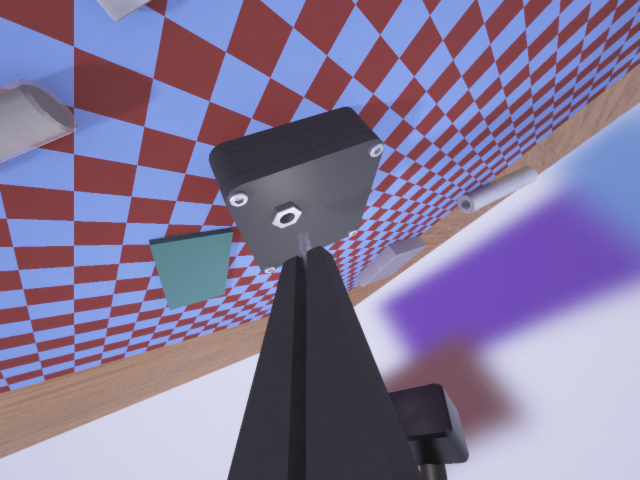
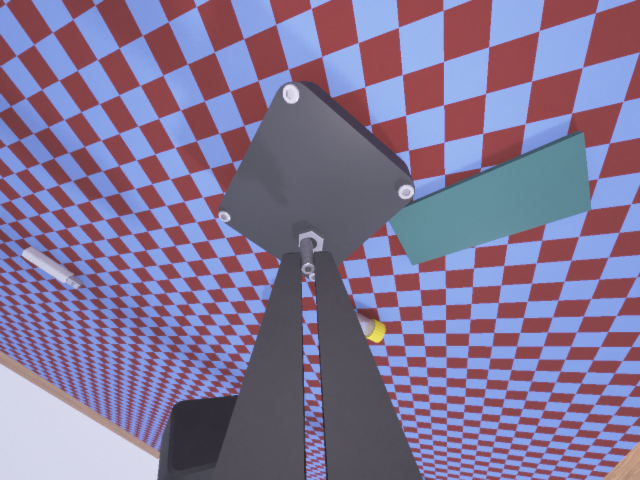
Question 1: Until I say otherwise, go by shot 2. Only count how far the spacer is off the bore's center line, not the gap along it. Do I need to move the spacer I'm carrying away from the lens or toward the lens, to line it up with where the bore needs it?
I need to move it away from the lens.
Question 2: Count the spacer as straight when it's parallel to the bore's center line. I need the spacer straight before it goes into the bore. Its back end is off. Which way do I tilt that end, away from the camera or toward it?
Away from the camera.
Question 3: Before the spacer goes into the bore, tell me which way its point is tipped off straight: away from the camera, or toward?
Away
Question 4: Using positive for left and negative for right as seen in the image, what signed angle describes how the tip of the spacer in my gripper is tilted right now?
15°
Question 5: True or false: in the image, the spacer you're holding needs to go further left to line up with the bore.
False
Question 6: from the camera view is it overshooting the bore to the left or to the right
to the left
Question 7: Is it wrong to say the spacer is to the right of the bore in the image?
Yes
